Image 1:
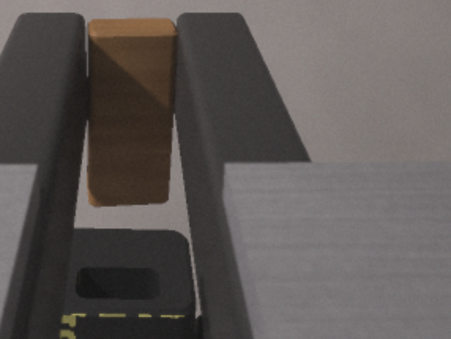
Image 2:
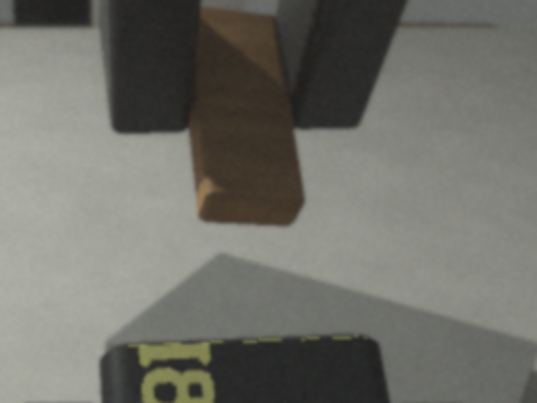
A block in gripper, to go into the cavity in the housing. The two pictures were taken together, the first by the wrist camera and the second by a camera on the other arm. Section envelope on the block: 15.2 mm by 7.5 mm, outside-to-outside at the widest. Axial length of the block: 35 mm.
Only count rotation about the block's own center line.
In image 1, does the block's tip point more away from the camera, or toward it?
away
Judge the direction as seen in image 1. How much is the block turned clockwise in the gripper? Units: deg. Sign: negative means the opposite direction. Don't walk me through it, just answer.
-7
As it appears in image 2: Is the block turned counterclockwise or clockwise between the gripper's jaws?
clockwise
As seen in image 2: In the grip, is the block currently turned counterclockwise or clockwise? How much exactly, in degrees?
7° clockwise
